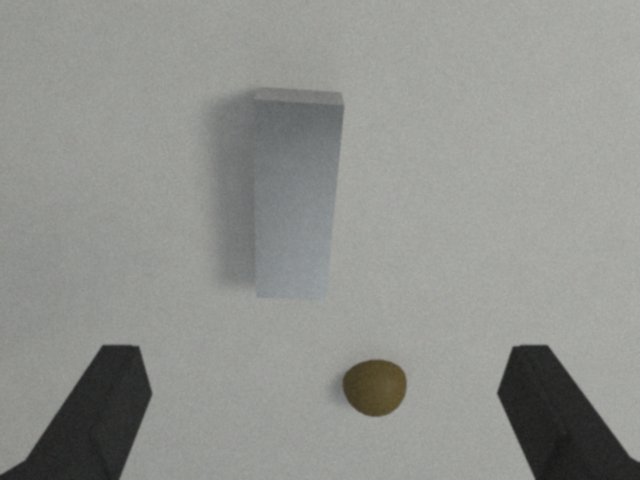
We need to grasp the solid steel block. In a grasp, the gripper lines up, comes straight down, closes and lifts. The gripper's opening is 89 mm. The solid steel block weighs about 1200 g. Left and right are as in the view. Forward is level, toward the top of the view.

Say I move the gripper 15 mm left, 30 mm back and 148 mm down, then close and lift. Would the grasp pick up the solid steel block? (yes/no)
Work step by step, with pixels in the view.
Open fingertips: (216, 207) and (369, 208)
Their height above the table: 20 mm
Way in: clear.
The fingers overlap it by 9 mm from their tips.
Width at the pads: 45 mm
Once gripped, the pads press on it head-on.
Weight: about 1200 g
Center of mass: (295, 202), 1 mm horizontally from the middle of where it's gripped
The pads can hold that.
Answer: yes

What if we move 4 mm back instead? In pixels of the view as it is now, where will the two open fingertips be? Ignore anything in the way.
(150, 381) and (499, 380)
